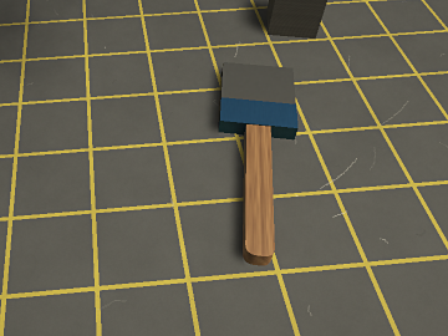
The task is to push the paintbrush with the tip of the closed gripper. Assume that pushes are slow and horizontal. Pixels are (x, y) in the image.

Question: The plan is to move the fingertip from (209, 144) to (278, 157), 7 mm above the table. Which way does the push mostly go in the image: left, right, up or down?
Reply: right

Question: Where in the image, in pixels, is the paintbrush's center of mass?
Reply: (257, 128)

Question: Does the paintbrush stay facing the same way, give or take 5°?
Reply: No
